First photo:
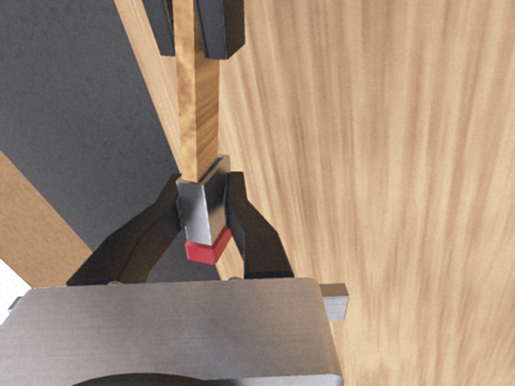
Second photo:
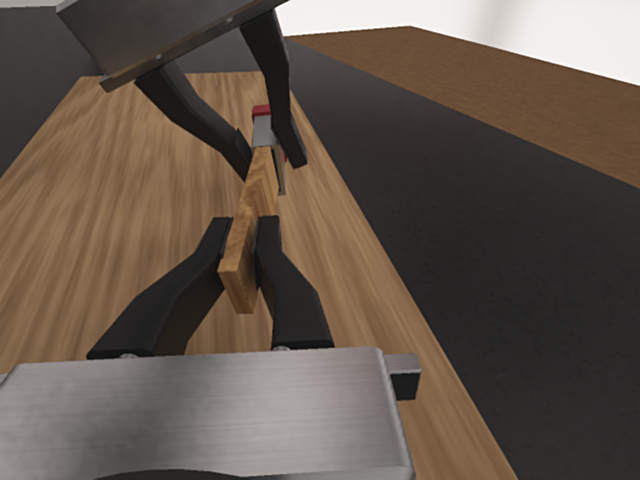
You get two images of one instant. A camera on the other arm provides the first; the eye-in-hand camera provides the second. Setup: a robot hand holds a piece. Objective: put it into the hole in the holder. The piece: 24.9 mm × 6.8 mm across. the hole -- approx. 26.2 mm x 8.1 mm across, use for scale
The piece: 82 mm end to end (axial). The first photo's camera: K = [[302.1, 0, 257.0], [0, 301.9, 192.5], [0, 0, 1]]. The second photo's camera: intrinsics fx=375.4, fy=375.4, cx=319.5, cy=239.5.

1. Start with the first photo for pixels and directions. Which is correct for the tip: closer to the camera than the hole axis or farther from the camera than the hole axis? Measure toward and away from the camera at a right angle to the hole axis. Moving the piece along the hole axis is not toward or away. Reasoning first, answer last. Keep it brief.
The first photo: tip at [201, 167], hole at [204, 167]
The second photo: tip at [268, 167], hole at [269, 172]
Let g be the gap along the axis, d the offset away from the first photo's camera, and s the offset to the right in the first photo
s ≈ -1.8 mm
In the first photo it looks -0.1 mm out along the axis: 0.89 g + 0.45 d = -0.1
In the second photo it looks -0.8 mm across the axis (right is positive): 0.63 d - 0.78 s = -0.8
Solving: g = 1.7 mm, d = -3.5 mm
Answer: closer
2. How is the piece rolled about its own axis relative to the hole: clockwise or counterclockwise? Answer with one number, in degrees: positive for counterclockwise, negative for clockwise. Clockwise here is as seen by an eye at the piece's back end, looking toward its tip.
3
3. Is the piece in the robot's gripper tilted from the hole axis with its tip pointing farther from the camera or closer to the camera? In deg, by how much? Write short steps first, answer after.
If it were straight, the piece would be seen about 63° from end-on
It's seen about 60° from end-on
Its back end leans 63 - 60 = 3° closer to the camera, so its tip points farther from the camera
Answer: 3 degrees farther
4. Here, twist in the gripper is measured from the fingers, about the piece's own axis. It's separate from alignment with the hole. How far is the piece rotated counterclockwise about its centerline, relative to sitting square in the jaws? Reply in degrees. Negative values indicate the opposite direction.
7
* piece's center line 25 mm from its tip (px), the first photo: [200, 115]
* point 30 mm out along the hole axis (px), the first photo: [196, 104]
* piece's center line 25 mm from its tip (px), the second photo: [260, 197]
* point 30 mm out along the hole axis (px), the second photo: [268, 207]
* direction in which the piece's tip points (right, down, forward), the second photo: [0.04, -0.69, 0.72]
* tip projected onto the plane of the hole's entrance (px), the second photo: [268, 166]
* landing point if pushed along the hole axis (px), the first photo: [201, 171]
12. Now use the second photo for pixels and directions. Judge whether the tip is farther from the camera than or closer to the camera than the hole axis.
closer
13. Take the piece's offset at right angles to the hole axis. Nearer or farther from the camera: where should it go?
farther
